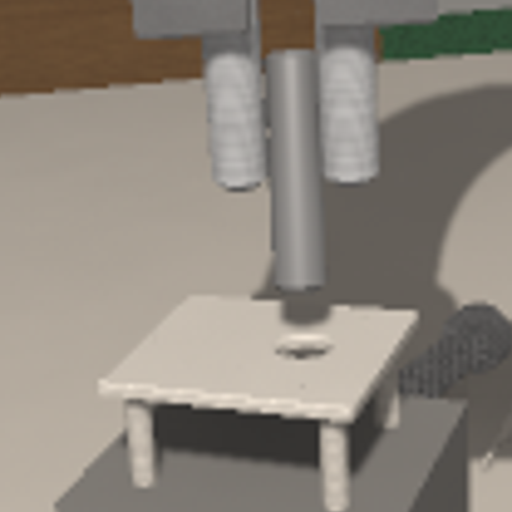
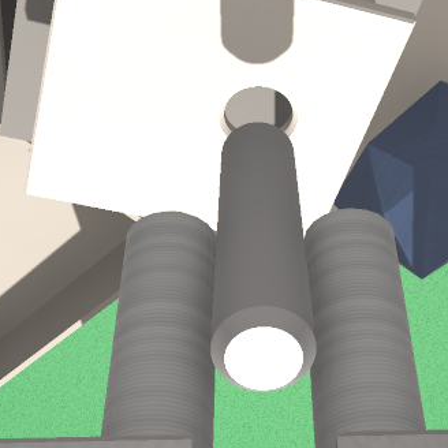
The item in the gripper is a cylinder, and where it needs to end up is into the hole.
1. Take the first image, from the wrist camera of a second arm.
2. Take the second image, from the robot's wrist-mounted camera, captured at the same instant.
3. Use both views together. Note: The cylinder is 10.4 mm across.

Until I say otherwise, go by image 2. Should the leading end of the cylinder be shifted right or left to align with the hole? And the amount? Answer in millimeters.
0.2 mm right
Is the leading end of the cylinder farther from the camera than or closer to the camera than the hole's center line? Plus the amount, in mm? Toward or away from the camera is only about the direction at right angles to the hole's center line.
2.1 mm closer
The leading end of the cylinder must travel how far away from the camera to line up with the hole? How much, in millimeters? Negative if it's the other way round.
2.1
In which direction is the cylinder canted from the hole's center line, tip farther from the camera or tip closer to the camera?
Farther
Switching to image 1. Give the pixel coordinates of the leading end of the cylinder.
(300,290)
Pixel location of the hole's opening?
(303,345)
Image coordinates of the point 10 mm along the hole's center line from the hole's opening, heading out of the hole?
(301,298)
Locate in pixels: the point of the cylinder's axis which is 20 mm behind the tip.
(296,188)
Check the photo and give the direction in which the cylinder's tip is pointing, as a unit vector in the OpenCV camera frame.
[0.05, 0.99, 0.09]
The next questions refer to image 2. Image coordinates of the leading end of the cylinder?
(257,151)
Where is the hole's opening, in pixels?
(258,117)
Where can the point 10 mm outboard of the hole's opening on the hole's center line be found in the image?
(259,158)
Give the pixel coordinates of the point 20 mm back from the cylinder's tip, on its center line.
(259,220)
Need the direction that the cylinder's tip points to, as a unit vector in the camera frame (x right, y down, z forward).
[-0.03, -0.43, 0.90]
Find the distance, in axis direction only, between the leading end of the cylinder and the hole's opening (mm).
10.8
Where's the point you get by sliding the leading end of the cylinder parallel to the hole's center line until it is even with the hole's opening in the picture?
(256,106)
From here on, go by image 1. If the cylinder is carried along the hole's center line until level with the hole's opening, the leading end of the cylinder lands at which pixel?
(302,341)
